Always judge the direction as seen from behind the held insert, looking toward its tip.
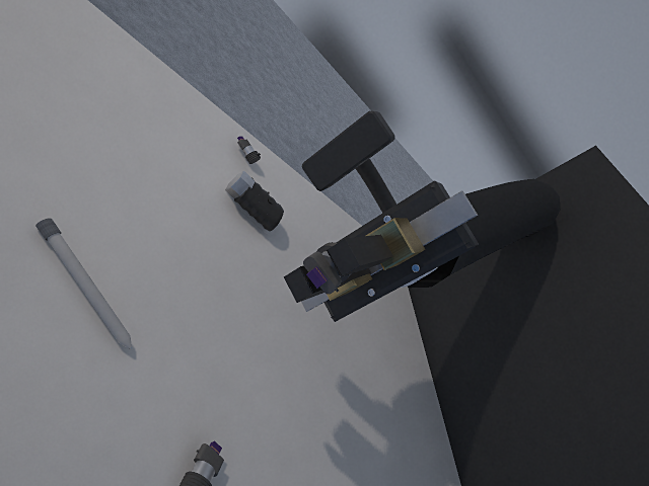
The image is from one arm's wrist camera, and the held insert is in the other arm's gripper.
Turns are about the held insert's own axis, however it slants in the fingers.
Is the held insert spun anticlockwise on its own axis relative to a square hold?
No
